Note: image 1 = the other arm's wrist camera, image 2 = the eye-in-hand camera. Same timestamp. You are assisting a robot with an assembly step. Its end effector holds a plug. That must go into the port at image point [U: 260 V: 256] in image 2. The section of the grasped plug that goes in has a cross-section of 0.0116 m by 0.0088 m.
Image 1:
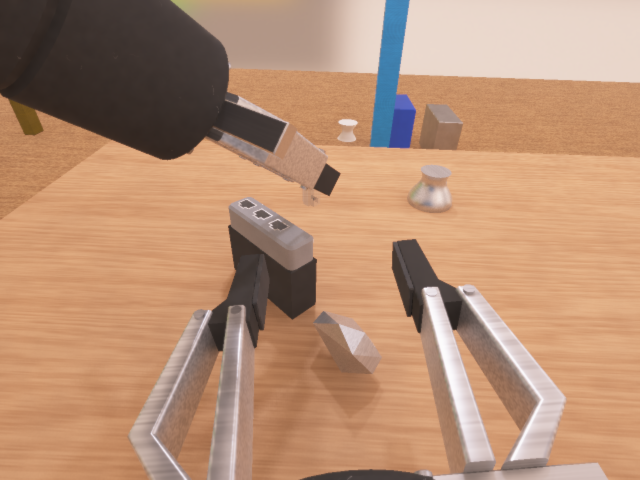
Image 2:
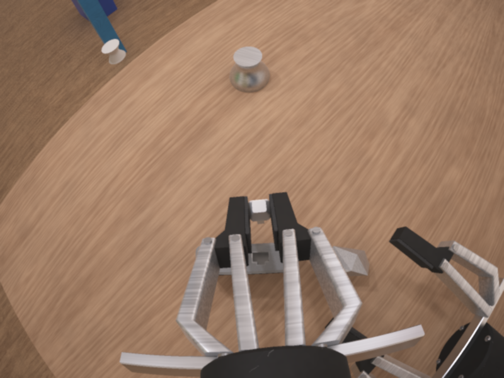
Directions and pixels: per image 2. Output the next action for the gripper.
Roll the plug 3° clockwise, as seen from its upper end. Move the plug 29.2 mm toward the bottom of the picture. Then push it straight in.
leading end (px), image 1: [311, 202]
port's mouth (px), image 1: [279, 225]
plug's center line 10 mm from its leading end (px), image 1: [311, 190]
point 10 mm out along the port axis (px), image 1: [278, 212]
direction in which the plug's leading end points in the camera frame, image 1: [-0.03, 0.81, 0.59]
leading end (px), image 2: [260, 216]
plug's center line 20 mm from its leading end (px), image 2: [259, 210]
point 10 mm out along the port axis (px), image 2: [260, 256]
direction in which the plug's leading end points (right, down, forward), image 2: [0.05, 0.29, 0.95]
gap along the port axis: 7.4 mm
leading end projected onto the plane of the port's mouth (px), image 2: [260, 218]
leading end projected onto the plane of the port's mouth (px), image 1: [311, 211]
